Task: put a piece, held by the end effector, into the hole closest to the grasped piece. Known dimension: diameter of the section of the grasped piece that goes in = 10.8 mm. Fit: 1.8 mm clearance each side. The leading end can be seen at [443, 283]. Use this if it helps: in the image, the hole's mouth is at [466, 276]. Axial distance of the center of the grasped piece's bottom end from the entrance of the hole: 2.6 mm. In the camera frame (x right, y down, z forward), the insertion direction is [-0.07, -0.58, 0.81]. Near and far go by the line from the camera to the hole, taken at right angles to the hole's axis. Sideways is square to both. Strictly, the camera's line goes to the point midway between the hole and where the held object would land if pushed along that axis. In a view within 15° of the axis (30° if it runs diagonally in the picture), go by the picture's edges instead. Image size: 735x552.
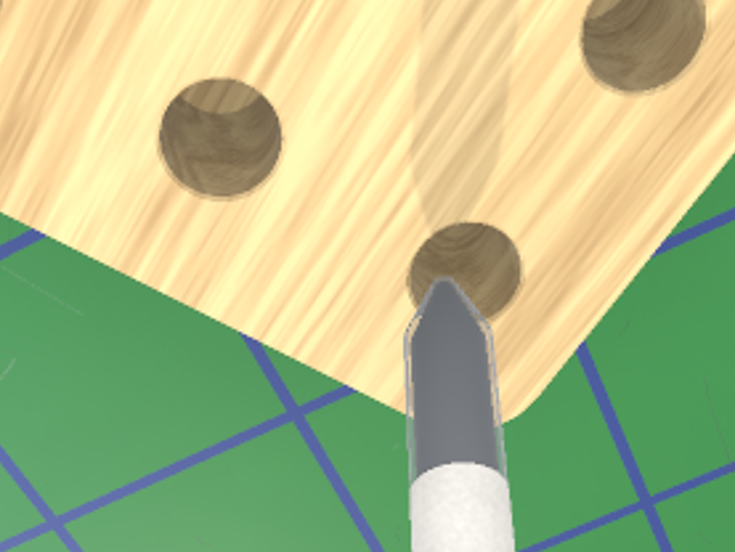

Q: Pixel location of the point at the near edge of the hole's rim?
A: [449, 227]

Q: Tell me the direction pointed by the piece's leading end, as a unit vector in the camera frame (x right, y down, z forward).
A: [0.01, -0.79, 0.61]

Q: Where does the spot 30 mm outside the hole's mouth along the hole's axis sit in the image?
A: [511, 400]

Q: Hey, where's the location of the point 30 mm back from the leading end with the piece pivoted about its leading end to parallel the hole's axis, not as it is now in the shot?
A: [485, 410]

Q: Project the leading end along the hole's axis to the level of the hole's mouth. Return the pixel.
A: [440, 274]

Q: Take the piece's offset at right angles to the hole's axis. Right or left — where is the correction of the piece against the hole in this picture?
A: Right

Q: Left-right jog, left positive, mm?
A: -3 mm

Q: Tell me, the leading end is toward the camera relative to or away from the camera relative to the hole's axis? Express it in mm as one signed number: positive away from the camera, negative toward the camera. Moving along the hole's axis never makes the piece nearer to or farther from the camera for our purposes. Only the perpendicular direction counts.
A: -2

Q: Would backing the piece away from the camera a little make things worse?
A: No

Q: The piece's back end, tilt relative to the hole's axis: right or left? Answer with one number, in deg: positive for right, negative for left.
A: -10

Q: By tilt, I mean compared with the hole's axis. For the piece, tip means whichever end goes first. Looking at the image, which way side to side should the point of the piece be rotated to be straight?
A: Left

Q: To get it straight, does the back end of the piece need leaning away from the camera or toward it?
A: Toward the camera
